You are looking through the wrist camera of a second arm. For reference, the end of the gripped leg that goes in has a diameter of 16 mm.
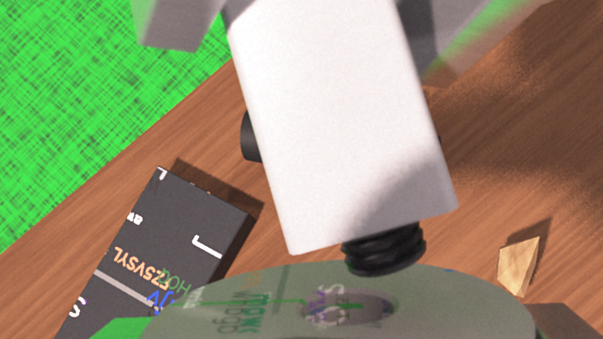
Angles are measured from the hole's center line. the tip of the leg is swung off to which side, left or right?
right
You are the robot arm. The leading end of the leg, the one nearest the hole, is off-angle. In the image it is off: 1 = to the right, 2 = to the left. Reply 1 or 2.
1
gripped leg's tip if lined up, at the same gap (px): (345, 265)
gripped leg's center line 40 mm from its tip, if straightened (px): (382, 38)
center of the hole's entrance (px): (347, 305)
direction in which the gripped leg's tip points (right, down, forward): [0.27, 0.88, 0.38]
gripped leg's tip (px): (387, 258)
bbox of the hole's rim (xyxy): [300, 289, 393, 323]
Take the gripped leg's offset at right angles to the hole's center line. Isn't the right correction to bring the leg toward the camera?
Yes
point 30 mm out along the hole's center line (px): (340, 146)
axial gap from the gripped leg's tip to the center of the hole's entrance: 8.0 mm
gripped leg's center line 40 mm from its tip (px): (324, 49)
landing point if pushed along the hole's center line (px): (388, 298)
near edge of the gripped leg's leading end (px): (389, 274)
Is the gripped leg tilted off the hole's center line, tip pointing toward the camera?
no
